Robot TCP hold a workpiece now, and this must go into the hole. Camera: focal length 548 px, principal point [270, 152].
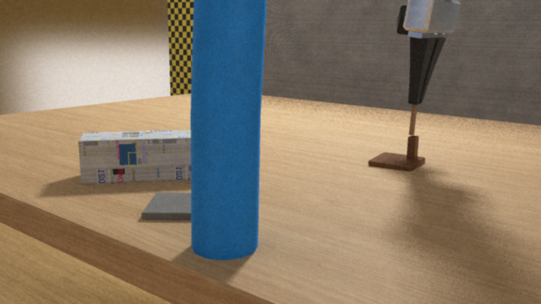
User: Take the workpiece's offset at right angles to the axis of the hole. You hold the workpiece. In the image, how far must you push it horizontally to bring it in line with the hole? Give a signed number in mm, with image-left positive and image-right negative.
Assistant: -2.4 mm

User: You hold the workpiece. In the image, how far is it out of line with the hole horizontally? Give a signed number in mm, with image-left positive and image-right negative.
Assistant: +2.4 mm

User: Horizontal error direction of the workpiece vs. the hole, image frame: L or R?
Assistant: L
